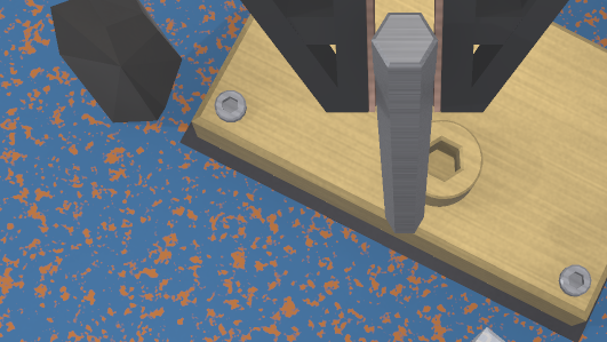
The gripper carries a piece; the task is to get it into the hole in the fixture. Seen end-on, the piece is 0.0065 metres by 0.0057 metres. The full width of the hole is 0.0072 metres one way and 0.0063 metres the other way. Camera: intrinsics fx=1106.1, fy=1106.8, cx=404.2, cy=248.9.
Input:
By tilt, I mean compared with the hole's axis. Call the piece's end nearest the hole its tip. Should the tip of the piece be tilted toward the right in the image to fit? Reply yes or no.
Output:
no
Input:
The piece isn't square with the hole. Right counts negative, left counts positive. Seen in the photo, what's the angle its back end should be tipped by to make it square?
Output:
-5°
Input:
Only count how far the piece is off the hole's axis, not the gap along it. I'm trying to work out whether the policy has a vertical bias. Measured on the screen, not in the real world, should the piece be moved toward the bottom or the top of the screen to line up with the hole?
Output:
Top
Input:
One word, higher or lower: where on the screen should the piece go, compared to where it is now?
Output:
higher
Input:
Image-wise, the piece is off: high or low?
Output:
Low
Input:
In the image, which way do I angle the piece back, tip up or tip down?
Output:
Tip up
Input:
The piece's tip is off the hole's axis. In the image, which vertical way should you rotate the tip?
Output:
Up
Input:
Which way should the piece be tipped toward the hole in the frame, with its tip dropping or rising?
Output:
rising
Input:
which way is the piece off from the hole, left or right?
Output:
left
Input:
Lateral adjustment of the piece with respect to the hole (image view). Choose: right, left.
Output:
Right
